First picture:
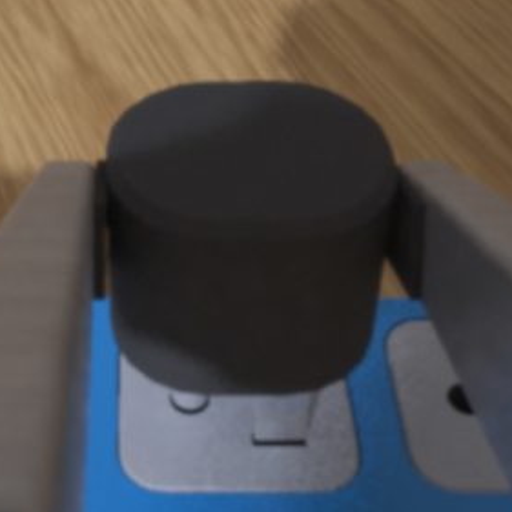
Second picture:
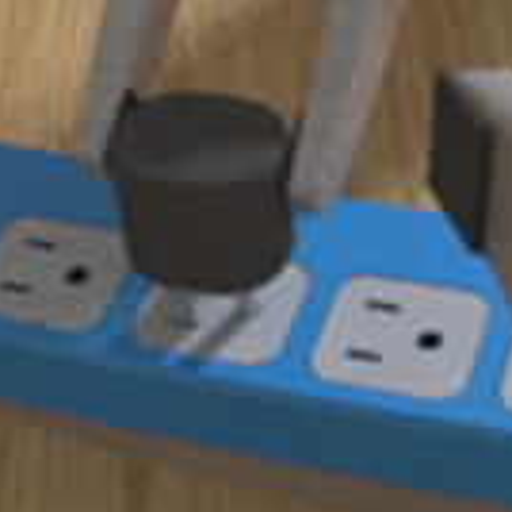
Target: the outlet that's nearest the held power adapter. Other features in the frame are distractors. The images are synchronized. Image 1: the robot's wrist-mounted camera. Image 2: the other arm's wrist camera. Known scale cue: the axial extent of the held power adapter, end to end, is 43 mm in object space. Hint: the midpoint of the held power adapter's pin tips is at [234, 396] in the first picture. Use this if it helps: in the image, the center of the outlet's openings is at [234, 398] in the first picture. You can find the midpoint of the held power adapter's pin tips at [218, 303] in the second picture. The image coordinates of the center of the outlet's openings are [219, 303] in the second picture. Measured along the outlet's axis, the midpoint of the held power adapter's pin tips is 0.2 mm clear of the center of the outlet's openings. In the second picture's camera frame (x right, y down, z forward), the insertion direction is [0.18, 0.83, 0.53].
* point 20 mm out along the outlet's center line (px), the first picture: [242, 290]
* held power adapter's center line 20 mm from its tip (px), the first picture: [241, 289]
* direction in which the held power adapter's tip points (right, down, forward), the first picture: [0.01, 0.82, 0.58]
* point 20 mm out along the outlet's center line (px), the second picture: [208, 229]
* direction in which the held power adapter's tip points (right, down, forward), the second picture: [0.17, 0.83, 0.52]
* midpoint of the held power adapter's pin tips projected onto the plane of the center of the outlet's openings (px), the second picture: [219, 303]
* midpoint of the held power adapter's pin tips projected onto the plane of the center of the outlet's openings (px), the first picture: [234, 397]
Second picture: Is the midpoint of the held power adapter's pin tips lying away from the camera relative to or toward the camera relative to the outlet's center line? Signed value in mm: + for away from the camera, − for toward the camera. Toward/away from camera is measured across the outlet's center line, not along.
-0.2
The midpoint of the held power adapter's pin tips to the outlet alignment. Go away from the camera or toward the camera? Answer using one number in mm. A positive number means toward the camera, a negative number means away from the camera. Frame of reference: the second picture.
-0.2
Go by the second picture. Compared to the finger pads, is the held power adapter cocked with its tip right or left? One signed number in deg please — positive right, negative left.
-1
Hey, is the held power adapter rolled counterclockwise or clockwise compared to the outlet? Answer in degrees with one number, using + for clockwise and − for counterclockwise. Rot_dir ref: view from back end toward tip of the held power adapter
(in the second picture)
0
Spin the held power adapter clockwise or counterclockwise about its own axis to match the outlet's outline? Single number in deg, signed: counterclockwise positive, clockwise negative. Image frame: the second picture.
0
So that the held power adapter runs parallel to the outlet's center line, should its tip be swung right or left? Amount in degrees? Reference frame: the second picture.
1° right
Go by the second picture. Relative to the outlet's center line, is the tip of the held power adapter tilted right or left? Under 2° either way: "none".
none
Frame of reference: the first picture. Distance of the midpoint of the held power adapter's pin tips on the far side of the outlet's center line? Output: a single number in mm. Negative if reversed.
0.2
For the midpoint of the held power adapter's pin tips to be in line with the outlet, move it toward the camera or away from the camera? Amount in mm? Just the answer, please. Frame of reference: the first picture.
0.2 mm toward
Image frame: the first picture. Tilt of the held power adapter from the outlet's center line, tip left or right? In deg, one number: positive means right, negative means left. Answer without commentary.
0
